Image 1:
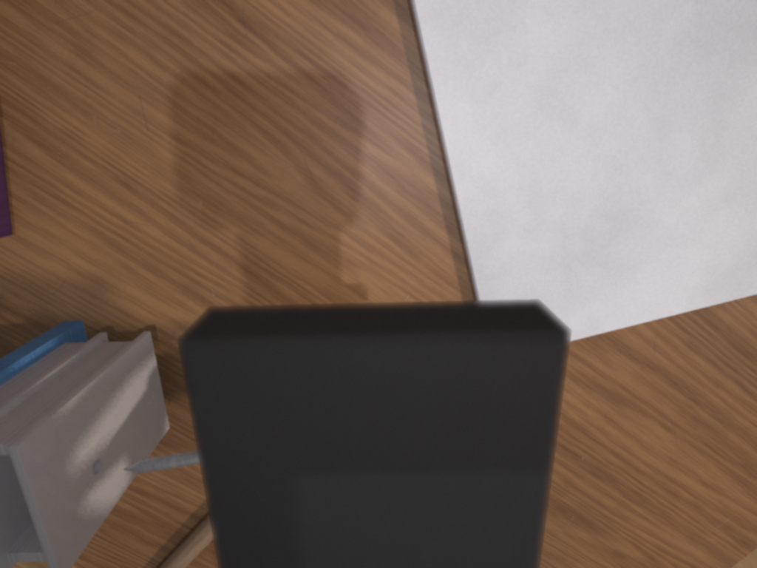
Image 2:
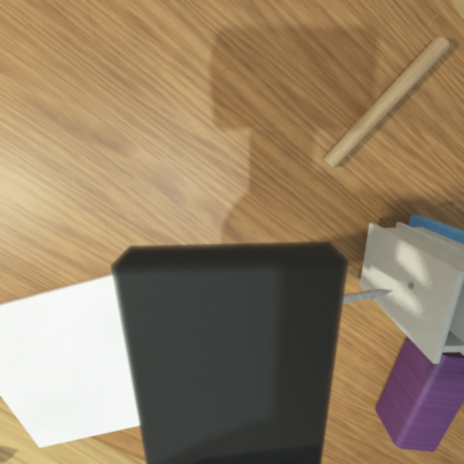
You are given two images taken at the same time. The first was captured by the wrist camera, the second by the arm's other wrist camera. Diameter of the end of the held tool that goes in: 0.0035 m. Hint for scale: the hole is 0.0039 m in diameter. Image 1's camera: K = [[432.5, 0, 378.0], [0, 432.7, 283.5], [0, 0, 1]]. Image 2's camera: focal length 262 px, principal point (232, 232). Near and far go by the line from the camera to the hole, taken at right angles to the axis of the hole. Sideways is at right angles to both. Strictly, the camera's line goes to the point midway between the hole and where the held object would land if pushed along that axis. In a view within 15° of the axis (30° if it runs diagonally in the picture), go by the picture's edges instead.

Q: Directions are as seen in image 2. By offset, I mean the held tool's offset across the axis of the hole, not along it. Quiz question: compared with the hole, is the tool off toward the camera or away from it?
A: Toward it
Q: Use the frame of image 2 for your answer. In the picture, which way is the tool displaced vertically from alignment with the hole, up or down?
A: Down
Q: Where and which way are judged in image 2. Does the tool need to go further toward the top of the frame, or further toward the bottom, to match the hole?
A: Further toward the top
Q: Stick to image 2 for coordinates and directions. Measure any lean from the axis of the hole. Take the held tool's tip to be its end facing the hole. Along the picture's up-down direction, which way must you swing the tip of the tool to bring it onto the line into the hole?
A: Downward
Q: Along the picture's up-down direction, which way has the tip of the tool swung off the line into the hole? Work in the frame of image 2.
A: Upward
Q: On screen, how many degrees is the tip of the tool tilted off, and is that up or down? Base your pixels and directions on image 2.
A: 9°, up
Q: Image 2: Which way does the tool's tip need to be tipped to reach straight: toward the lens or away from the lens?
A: Away from the lens, by 5°.
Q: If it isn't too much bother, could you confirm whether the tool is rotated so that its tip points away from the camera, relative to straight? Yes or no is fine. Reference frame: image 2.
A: No
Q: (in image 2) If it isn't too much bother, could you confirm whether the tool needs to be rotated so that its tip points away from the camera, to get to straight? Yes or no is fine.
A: Yes
